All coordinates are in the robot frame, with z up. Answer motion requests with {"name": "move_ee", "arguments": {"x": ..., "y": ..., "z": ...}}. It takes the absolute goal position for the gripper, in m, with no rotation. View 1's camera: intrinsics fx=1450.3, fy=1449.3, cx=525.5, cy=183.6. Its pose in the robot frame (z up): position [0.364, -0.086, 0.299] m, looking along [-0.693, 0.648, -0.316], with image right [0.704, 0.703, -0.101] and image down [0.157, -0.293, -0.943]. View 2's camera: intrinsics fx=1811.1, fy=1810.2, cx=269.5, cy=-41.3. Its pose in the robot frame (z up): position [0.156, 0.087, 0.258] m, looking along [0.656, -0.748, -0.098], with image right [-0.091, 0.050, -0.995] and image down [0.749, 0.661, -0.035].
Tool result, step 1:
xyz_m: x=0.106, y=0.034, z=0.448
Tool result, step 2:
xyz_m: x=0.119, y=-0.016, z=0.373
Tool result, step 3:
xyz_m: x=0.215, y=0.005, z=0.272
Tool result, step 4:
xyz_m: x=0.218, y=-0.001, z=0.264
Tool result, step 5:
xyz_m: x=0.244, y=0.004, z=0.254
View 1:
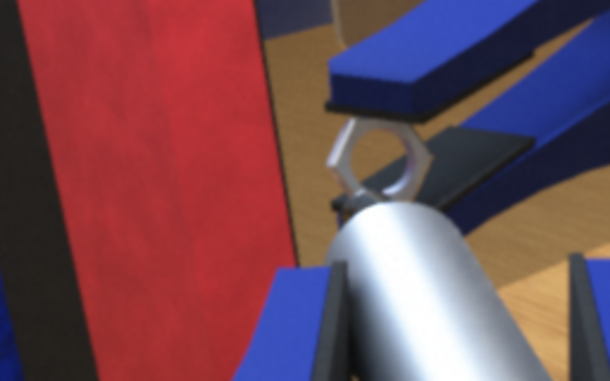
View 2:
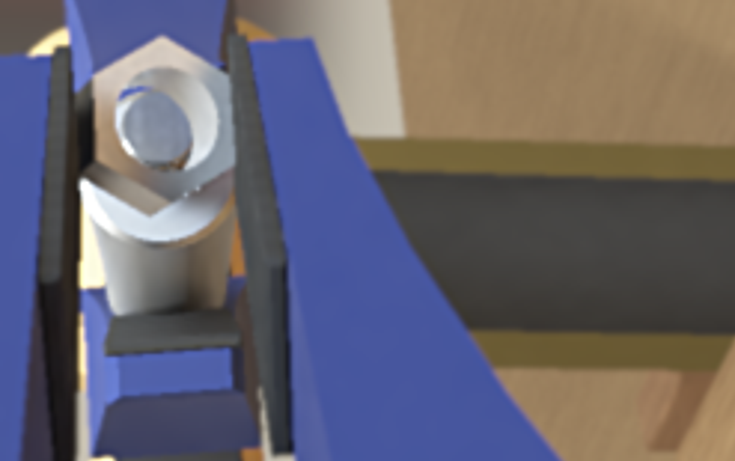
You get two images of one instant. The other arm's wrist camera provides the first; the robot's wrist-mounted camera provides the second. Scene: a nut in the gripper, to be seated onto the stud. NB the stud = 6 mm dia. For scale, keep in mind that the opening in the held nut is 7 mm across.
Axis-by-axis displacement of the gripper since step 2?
x=0.125, y=0.020, z=-0.119
